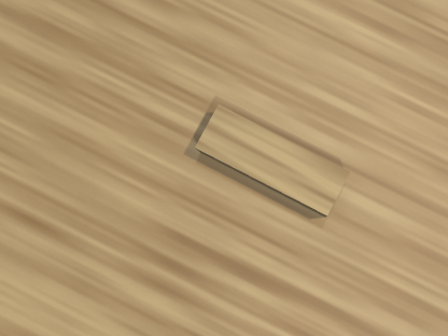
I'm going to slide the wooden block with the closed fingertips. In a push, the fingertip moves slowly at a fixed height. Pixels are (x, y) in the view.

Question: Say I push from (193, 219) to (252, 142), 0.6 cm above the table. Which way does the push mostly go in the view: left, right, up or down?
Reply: up

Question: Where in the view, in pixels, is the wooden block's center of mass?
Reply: (272, 161)

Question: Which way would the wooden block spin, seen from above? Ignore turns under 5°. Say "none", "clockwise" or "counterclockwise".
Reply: clockwise
